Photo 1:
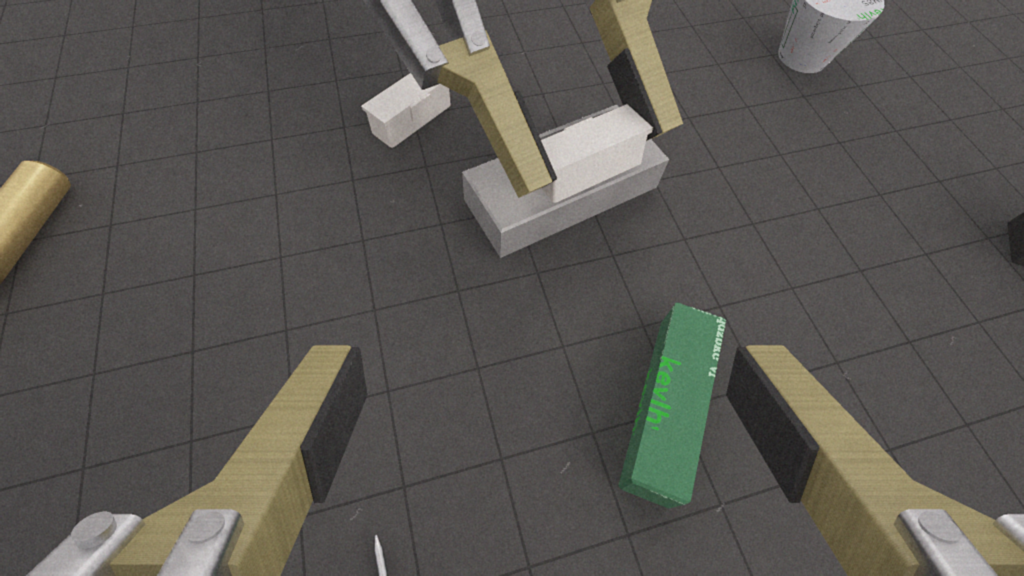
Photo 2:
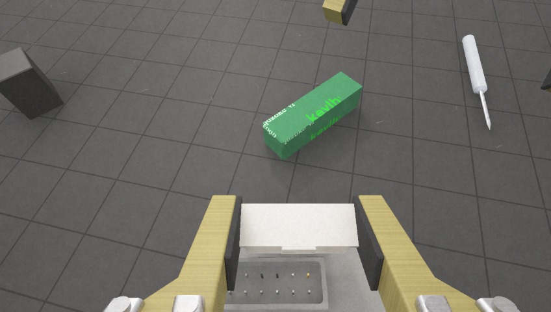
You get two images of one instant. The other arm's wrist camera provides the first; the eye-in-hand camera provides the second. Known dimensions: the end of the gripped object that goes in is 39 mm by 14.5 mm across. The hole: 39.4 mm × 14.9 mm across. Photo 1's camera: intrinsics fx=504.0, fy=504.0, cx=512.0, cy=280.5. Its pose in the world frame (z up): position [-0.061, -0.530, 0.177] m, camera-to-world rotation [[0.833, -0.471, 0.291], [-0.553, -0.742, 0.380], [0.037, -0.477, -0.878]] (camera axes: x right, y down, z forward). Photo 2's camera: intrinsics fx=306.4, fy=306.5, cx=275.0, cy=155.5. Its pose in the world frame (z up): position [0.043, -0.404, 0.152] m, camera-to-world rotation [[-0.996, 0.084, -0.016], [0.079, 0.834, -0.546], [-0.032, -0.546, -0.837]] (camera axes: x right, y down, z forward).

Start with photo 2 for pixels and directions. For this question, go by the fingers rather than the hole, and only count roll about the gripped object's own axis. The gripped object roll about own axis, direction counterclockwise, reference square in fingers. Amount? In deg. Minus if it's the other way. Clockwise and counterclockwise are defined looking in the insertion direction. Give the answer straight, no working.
0
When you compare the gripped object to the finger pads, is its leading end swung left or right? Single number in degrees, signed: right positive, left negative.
0
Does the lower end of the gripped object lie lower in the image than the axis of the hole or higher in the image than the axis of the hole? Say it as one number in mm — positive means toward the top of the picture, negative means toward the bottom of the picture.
+17
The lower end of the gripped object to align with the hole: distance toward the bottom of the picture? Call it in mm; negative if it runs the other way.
+17
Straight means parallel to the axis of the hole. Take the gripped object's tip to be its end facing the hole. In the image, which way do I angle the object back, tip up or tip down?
Tip down
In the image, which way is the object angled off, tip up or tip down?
Tip up
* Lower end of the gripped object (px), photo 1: [588, 171]
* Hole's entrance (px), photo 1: [585, 136]
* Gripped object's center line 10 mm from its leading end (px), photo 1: [590, 150]
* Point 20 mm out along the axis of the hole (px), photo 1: [594, 95]
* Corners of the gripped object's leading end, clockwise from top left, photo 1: [533, 179], [619, 141], [642, 163], [553, 204]
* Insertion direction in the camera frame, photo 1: [-0.04, 0.48, 0.88]
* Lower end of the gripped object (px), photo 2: [295, 234]
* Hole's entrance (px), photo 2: [269, 282]
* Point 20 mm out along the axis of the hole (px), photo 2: [265, 269]
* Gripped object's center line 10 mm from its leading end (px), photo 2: [297, 228]
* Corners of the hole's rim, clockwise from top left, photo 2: [218, 261], [320, 261], [323, 303], [214, 304]
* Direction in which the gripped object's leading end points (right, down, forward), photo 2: [0.00, 0.44, 0.90]
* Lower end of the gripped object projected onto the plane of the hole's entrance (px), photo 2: [295, 236]
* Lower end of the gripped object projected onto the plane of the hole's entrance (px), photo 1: [587, 175]
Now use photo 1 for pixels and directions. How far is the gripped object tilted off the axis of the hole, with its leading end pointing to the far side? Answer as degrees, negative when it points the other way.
-4
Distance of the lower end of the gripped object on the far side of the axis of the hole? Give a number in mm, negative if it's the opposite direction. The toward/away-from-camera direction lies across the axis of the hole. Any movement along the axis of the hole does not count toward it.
-20
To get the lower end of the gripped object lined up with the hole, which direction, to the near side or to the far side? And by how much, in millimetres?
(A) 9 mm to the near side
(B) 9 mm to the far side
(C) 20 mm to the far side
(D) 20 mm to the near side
C
